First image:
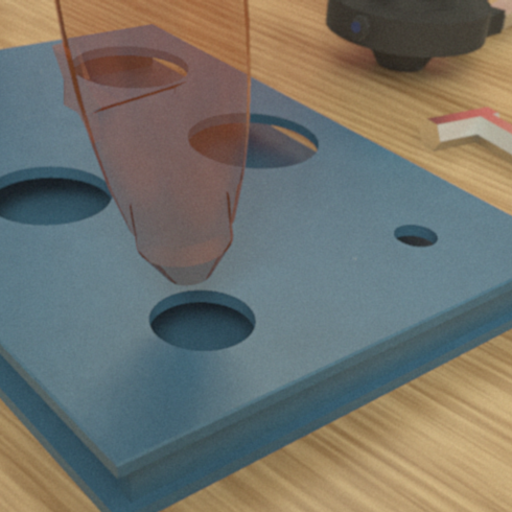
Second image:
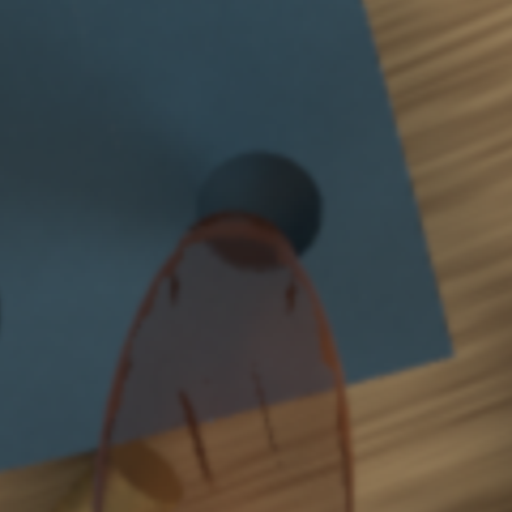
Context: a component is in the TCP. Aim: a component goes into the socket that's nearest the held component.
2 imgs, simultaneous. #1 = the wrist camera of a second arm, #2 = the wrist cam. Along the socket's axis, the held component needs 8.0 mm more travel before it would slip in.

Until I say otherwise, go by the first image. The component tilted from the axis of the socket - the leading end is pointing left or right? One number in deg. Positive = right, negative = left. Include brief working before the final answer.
Leading end at x=189, y=272
30 mm back along its center line: x=168, y=116
If it were straight, that would be at x=193, y=113
The difference has a component of 24.6 px left
At about 6.35 px/mm, that's 24.6 / 6.35 = 3.9 mm
Its tail end leans asin(3.9 / 30) = 7° that way, so its leading end points right
=> 7
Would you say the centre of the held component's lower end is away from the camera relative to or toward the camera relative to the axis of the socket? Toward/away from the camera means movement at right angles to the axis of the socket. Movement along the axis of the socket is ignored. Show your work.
The first image: leading end at x=189, y=272, socket at x=202, y=319
The second image: leading end at x=235, y=241, socket at x=259, y=212
Let g be the gap along the axis, d the offset away from the first image's camera, and s the offset to the right in the first image
s ≈ -2.6 mm
In the first image it looks 8.2 mm out along the axis: 0.82 g + 0.57 d + 0.01 s = 8.2
In the second image it looks -3.6 mm across the axis (right is positive): -0.92 d + 0.39 s = -3.6
Solving: g = 8.1 mm, d = 2.8 mm
=> away
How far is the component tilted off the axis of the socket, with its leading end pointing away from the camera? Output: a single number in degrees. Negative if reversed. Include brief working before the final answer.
If it were straight, the component would be seen about 58° from end-on
It's seen about 56° from end-on
Its tail end leans 58 - 56 = 2° toward the camera, so its leading end points away from the camera
=> 2
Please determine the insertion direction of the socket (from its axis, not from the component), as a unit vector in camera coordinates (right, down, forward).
[-0.09, 0.83, 0.55]
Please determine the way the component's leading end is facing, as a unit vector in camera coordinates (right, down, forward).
[0.03, 0.81, 0.59]
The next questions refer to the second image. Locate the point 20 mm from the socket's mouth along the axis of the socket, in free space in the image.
x=261, y=262
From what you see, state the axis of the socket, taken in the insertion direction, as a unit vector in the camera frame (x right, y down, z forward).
[0.02, -0.33, 0.94]
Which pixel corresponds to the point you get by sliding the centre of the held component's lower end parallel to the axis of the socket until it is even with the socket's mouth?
x=235, y=222
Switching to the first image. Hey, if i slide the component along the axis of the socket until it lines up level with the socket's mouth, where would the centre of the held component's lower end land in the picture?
x=188, y=309
